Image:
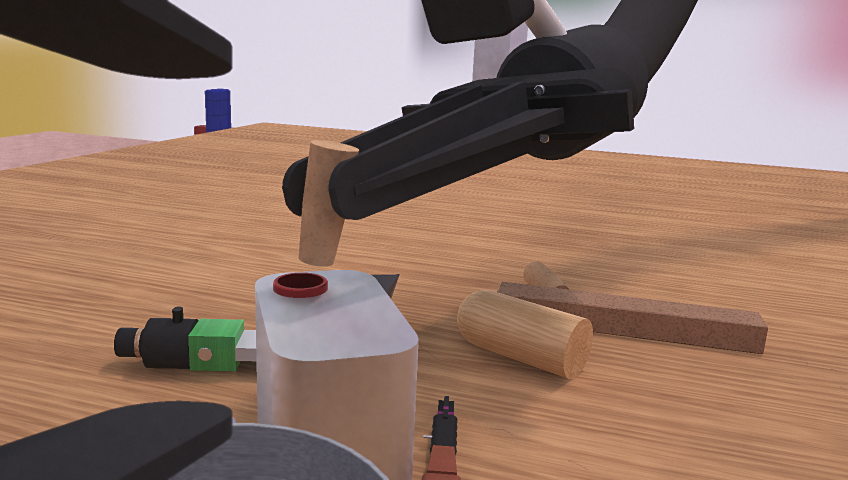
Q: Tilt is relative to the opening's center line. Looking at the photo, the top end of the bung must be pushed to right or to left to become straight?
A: left

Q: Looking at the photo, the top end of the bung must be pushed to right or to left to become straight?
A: left

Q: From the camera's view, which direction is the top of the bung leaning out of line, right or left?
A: Right

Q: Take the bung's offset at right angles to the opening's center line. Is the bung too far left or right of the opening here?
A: right

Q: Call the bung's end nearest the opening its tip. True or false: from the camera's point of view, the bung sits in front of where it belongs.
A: True
